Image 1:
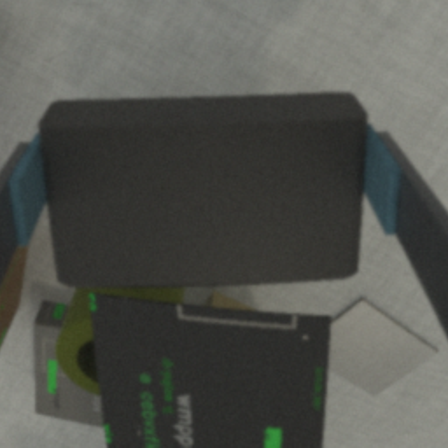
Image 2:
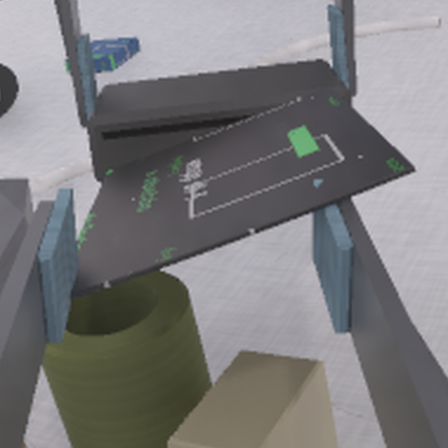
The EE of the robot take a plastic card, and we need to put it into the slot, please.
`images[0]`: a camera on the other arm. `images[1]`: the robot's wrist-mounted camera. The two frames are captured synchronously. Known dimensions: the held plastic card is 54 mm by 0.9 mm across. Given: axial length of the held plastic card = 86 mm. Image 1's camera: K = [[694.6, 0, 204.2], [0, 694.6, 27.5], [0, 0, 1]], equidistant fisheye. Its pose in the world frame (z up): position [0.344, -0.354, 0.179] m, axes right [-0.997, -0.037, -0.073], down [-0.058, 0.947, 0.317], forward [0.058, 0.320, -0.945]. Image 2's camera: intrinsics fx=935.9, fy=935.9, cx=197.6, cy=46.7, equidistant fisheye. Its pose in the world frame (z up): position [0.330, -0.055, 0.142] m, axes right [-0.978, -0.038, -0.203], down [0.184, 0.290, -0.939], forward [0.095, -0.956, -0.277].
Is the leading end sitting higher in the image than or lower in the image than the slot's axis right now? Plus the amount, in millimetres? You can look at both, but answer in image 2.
0 mm
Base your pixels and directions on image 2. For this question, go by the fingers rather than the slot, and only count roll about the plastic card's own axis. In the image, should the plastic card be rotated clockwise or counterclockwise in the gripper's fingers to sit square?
clockwise
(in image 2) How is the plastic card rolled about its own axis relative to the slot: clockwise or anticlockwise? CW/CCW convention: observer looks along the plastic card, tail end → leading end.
anticlockwise
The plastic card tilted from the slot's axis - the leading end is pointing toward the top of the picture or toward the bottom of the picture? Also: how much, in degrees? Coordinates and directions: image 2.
down, 5 degrees
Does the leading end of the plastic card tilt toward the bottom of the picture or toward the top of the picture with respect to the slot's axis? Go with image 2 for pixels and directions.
down
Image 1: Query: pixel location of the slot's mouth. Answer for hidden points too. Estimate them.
[205, 279]
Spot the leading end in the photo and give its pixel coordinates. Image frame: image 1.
[205, 306]
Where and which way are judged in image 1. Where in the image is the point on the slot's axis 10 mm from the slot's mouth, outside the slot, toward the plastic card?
[206, 317]
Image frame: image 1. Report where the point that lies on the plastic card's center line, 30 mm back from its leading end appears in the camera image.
[208, 412]
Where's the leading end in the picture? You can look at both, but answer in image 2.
[219, 130]
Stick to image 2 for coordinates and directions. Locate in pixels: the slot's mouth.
[218, 122]
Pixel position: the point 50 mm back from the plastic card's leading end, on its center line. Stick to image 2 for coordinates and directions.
[224, 180]
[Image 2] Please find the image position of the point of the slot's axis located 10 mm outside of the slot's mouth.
[219, 134]
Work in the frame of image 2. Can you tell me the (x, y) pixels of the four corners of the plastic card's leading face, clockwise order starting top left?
[113, 168], [323, 87], [325, 91], [115, 171]
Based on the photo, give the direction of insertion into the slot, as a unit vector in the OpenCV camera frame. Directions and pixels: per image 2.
[-0.01, -0.17, 0.99]
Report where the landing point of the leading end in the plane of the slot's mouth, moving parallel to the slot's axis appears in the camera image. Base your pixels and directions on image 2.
[218, 122]
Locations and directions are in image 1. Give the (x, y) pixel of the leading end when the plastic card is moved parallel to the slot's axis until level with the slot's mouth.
[204, 280]
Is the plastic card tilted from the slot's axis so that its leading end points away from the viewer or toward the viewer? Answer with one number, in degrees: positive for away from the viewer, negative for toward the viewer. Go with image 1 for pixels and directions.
5
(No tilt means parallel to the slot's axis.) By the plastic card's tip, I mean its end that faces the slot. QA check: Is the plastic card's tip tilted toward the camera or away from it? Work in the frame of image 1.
The tip is tilted 5° away from the camera.
